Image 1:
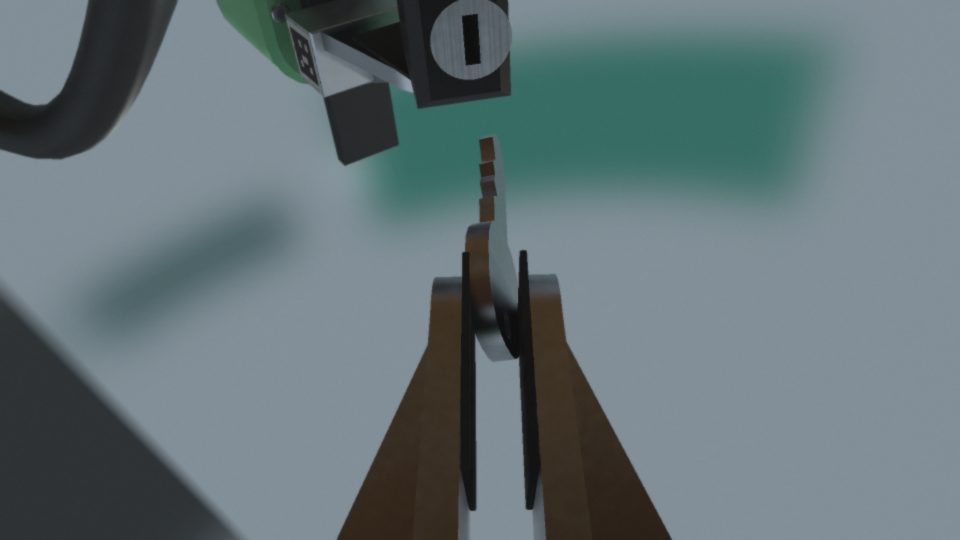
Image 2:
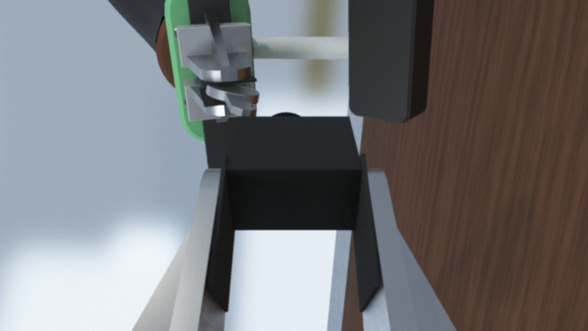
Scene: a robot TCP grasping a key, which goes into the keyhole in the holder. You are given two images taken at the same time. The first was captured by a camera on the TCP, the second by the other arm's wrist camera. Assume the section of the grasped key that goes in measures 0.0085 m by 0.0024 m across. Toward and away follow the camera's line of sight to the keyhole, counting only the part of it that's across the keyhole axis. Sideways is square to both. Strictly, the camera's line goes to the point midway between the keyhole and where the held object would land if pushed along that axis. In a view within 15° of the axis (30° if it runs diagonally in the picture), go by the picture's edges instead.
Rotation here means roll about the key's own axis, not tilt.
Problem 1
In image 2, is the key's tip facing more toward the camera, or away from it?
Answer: toward
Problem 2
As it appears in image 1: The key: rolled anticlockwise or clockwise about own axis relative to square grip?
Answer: anticlockwise
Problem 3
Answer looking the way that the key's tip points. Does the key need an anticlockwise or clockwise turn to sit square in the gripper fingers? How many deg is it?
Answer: 14° clockwise
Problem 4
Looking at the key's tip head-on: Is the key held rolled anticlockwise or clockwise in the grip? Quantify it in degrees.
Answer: 14° clockwise
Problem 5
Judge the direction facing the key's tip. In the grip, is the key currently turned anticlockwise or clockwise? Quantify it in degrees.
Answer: 14° clockwise
